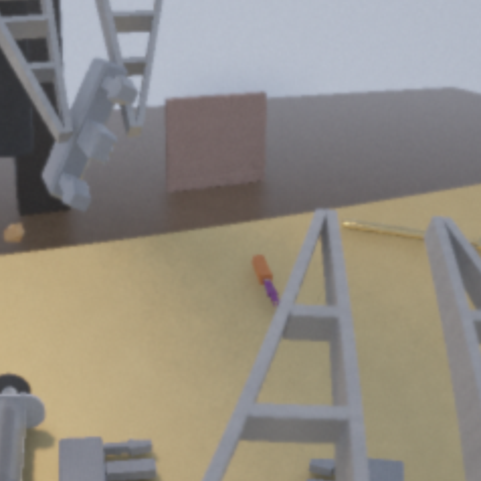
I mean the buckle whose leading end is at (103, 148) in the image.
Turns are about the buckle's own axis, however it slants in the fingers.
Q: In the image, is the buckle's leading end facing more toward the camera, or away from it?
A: Toward

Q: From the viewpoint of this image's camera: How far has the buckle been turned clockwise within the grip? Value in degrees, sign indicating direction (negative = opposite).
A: 26.8

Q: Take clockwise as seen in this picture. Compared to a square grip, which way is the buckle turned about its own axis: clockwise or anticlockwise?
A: Clockwise

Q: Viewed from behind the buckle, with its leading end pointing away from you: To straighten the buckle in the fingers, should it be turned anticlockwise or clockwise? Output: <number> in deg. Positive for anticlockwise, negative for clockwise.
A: -26.8
